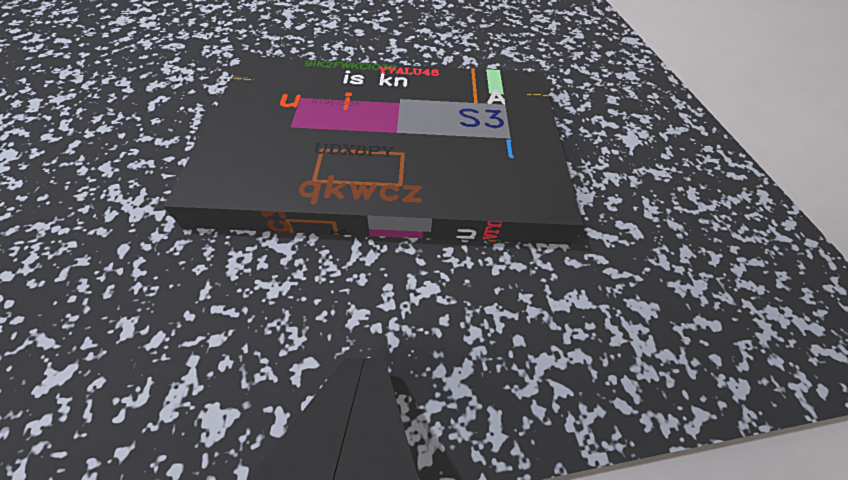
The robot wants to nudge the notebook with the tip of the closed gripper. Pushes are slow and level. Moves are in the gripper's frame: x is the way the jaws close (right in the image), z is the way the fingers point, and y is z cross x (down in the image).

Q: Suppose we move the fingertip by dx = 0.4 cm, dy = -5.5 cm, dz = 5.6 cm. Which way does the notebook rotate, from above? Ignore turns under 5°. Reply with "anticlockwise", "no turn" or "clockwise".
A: no turn
